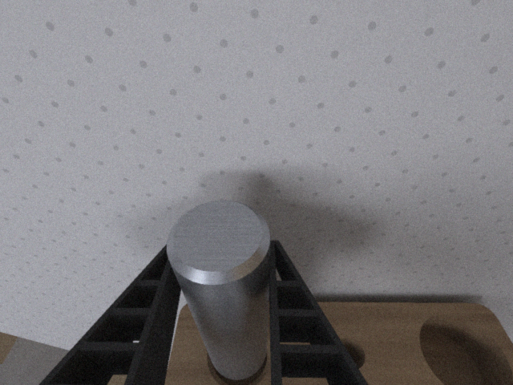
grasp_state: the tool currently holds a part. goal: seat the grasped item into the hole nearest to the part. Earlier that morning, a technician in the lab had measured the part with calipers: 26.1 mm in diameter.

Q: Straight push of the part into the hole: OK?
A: Yes. It's lined up and straight, so slide it straight in.
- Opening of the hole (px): (239, 351)
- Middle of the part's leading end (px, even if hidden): (238, 347)
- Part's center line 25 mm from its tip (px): (234, 326)
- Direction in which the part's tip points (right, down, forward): [0.03, 0.73, 0.68]
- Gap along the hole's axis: 6.3 mm
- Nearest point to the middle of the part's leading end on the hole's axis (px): (238, 347)
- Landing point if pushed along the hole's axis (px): (239, 351)
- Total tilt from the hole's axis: 0 degrees
